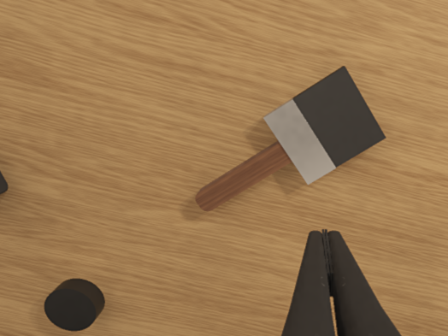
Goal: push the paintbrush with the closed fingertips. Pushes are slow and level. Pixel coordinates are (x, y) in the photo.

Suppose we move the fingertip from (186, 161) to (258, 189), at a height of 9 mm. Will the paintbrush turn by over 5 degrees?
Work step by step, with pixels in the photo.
In the photo, it goes mostly right.
The center of mass is at (298, 142).
The push's line passes below the center of mass.
Pushing right, below the center of mass, turns it counterclockwise.
Answer: Yes.
